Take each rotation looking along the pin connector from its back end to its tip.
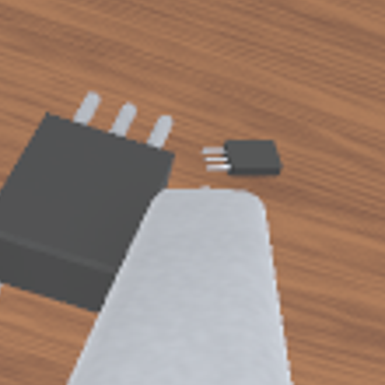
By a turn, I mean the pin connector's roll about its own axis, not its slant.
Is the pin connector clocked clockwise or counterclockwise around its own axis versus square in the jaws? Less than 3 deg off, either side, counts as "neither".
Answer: clockwise

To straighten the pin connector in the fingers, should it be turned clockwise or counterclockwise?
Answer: counterclockwise
